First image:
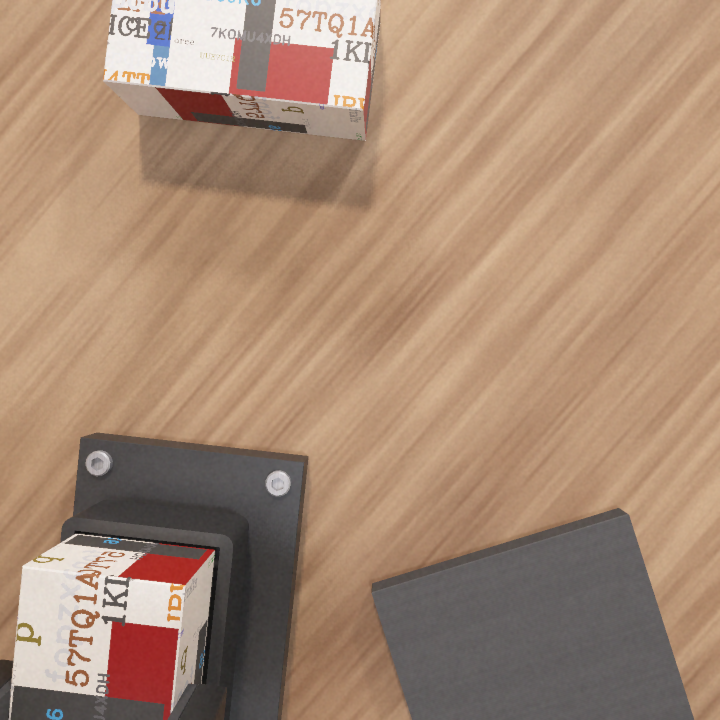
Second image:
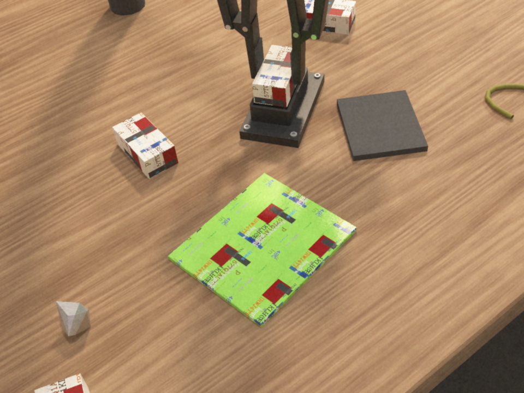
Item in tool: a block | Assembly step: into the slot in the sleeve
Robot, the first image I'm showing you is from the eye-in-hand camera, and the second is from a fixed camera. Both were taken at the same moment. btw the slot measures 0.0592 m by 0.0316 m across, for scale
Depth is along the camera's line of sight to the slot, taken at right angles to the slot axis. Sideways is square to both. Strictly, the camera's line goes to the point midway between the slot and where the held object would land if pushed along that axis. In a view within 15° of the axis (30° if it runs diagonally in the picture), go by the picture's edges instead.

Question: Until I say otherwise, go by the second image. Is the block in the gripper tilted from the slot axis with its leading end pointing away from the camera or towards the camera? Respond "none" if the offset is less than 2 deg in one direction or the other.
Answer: none
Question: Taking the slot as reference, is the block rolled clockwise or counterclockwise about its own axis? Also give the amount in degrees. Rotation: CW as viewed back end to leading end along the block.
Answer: 0 deg
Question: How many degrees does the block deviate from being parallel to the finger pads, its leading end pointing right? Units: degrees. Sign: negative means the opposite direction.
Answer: 0
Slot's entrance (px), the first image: (133, 675)
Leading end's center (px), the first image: (132, 675)
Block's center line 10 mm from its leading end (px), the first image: (113, 700)
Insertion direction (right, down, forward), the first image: [0.03, -0.02, 1.00]
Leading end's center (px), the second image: (279, 84)
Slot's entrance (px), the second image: (279, 86)
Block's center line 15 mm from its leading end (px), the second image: (278, 71)
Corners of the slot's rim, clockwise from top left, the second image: (272, 64), (304, 68), (287, 109), (252, 104)
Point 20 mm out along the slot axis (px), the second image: (278, 68)
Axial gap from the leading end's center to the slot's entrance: 1 mm
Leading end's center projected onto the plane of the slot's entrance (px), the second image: (279, 85)
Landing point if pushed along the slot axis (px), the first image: (134, 672)
